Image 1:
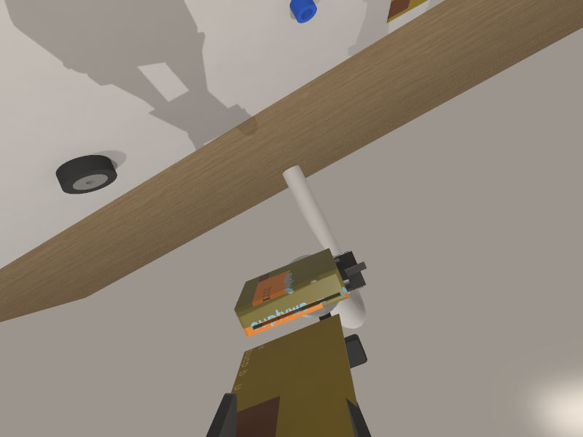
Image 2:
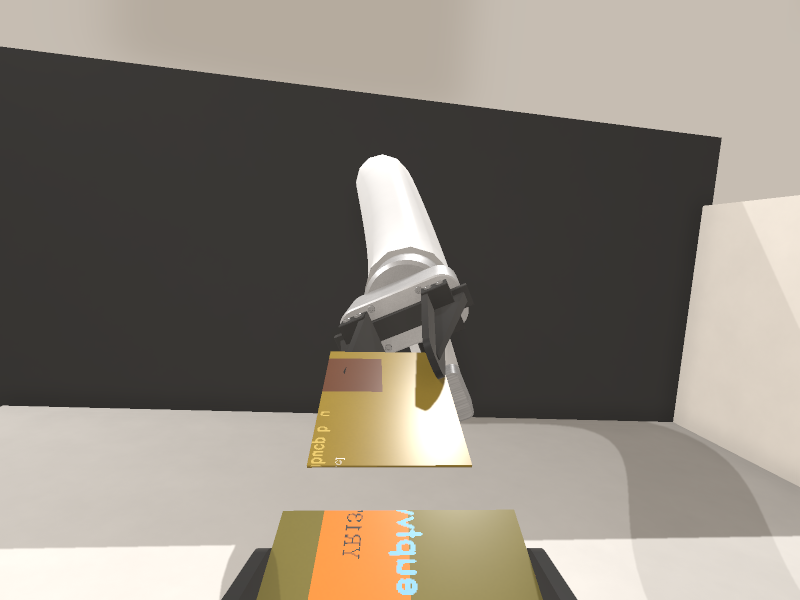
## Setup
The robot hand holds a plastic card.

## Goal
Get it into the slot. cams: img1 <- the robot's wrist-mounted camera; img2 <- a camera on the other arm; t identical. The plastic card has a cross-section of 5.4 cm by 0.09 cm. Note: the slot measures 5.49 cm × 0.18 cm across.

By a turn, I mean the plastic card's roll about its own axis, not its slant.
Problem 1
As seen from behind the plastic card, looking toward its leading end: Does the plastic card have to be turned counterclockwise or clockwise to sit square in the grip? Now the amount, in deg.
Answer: clockwise, 25 degrees

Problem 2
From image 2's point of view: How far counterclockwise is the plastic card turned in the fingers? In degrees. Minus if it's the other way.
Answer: -25

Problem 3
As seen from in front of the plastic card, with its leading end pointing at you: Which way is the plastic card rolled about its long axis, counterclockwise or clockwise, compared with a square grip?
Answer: clockwise
